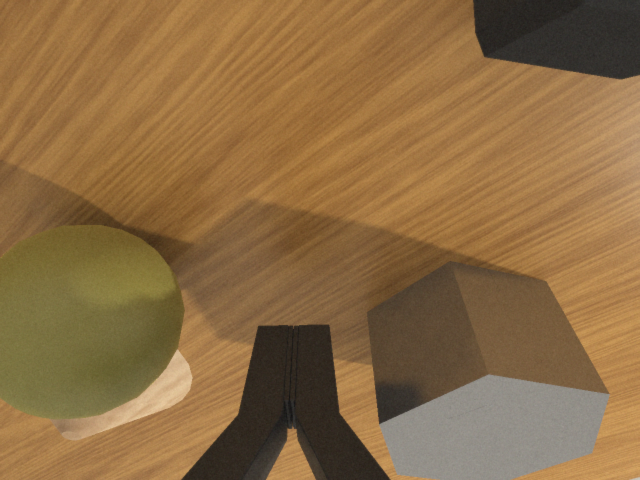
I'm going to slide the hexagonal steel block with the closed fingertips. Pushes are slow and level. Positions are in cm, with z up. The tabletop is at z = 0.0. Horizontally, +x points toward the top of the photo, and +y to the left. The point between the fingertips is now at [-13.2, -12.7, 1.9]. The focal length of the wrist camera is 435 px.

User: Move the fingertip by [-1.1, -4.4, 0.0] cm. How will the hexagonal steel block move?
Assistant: It slides along with almost no turn.

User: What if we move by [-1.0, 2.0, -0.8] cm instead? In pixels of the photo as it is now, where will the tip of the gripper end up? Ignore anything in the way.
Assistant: [237, 338]

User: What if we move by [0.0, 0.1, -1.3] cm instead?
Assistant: [293, 307]
